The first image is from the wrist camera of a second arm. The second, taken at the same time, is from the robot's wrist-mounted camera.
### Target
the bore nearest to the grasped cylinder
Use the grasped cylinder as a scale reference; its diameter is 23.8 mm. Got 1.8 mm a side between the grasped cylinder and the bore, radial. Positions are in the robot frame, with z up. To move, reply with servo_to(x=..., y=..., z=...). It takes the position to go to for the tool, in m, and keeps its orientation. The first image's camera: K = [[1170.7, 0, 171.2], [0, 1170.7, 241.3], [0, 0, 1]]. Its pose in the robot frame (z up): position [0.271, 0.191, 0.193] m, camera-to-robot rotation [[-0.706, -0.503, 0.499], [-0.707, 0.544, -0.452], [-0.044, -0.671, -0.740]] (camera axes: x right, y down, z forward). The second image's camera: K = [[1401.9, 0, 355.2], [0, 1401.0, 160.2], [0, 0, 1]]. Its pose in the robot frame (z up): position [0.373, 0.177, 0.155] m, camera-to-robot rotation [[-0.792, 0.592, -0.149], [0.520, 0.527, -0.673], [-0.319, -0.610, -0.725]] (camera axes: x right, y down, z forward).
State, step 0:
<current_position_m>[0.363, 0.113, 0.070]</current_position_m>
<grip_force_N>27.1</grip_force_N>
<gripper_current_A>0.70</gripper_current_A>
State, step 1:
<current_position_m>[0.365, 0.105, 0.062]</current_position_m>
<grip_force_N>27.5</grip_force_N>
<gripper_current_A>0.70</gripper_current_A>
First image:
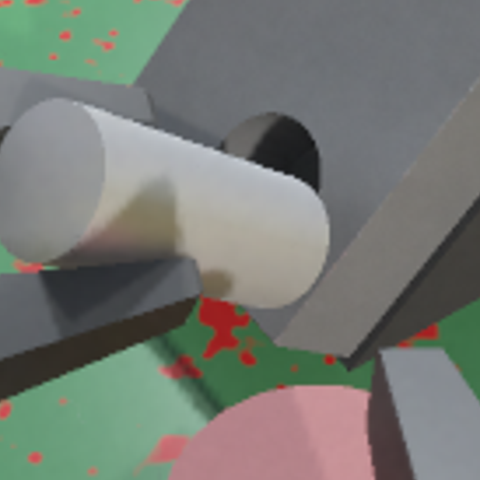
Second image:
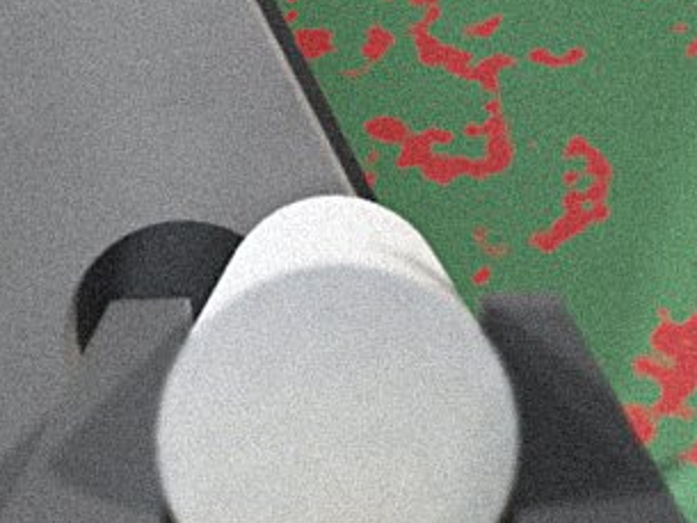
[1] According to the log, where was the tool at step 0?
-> [0.363, 0.113, 0.070]
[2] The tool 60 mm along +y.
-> servo_to(x=0.365, y=0.165, z=0.062)
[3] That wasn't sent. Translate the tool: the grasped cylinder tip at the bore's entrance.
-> servo_to(x=0.380, y=0.091, z=0.057)
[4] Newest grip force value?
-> 27.5 N
